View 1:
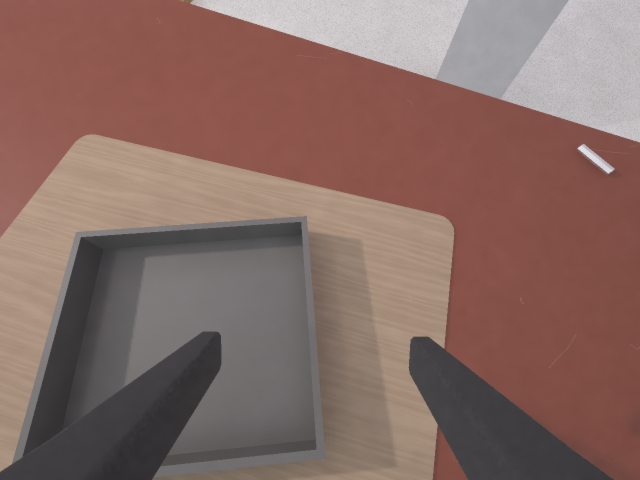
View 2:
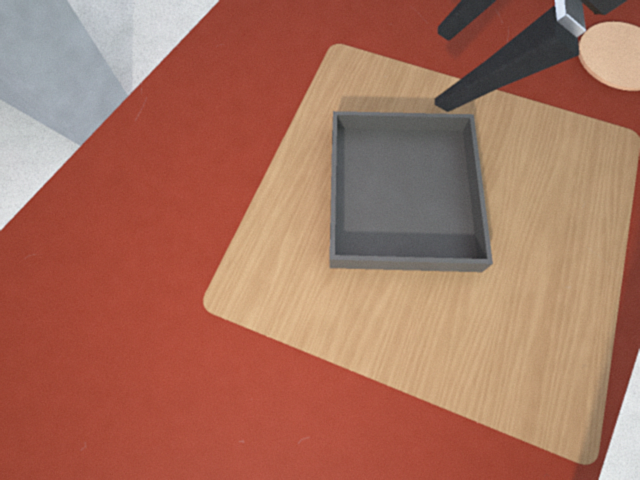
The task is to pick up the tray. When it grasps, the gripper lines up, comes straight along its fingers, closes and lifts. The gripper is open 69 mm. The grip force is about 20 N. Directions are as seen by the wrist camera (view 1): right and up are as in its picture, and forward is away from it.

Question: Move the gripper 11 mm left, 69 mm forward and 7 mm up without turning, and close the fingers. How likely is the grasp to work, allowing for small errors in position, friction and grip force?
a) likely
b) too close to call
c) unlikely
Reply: a

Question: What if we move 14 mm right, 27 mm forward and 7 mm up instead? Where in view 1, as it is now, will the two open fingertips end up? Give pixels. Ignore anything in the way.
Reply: (271, 311) and (421, 315)

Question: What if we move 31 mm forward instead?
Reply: (243, 324) and (389, 328)

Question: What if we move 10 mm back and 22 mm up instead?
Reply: (211, 294) and (418, 299)

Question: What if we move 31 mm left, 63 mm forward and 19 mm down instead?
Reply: (205, 340) and (323, 343)

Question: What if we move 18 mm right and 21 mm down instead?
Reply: (271, 408) and (459, 412)

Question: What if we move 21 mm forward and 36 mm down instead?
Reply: (237, 412) and (393, 415)

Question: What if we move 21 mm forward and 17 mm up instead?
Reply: (237, 291) and (394, 295)
